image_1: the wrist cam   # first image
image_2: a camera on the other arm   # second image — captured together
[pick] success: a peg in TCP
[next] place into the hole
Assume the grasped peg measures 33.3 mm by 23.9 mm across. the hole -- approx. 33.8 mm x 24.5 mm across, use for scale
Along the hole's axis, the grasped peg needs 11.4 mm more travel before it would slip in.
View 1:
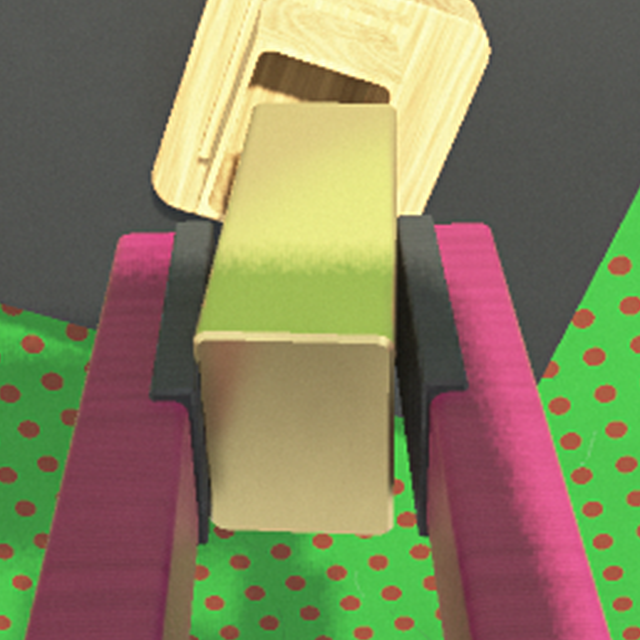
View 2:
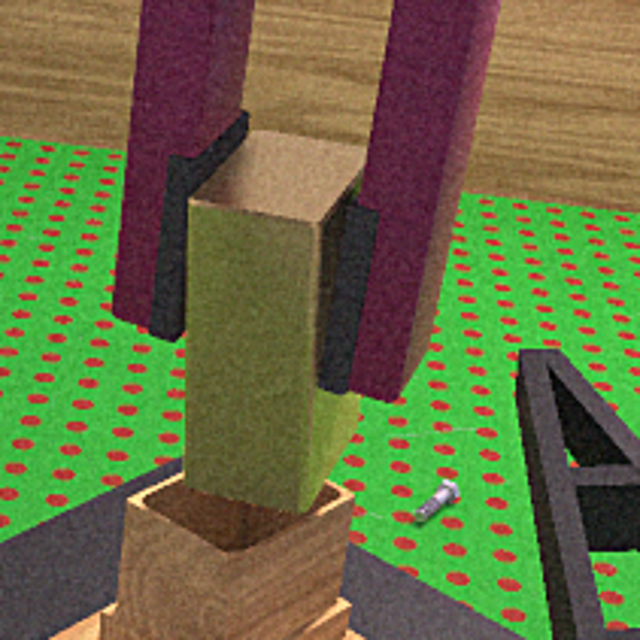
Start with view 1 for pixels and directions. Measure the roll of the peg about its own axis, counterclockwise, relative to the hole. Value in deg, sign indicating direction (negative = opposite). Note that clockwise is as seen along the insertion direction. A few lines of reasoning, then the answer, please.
Across its tip, its midline runs from x=260, y=185 to x=392, y=187
Matched to the hole, that would run from x=263, y=166 to x=388, y=206
So it's rolled about 20° counterclockwise
So: +20
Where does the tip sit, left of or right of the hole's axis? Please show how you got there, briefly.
Tip at x=326, y=186, hole at x=297, y=150
Gap along the axis ≈ 11.4 mm
Pushed straight in, it lands at x=326, y=156
Its miss has a component of 29.3 px right
Scale that way ≈ 5.57 px/mm
Offset = 29.3 / 5.57 = 5.3 mm
So: right
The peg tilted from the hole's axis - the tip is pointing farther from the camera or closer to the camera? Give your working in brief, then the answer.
Tip at x=326, y=186
50 mm back along its center line: x=302, y=394
If it were straight, that would be at x=324, y=370
The difference has a component of 26.9 px farther from the camera
At about 6.32 px/mm, that's 26.9 / 6.32 = 4.3 mm
Its tail end leans asin(4.3 / 50) = 5° that way, so its tip points closer to the camera
So: closer
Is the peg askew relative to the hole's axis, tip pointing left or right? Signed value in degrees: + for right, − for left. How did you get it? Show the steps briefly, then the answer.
Tip at x=326, y=186
50 mm back along its center line: x=302, y=394
If it were straight, that would be at x=324, y=370
The difference has a component of 21.3 px left
At about 7.74 px/mm, that's 21.3 / 7.74 = 2.8 mm
Its tail end leans asin(2.8 / 50) = 3° that way, so its tip points right
So: +3
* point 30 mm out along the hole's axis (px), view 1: x=292, y=236
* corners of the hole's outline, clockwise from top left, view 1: x=261, y=46, x=394, y=89, x=331, y=246, x=204, y=208
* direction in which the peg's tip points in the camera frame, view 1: [0.07, -0.45, 0.89]
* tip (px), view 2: x=273, y=456
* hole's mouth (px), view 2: x=242, y=497
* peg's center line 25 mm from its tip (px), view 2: x=278, y=341
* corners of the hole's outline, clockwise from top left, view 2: x=136, y=500, x=251, y=443, x=346, y=494, x=233, y=556
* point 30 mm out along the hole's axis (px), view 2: x=261, y=359
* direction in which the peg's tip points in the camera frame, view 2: [-0.02, 0.86, 0.51]
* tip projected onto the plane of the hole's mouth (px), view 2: x=265, y=507
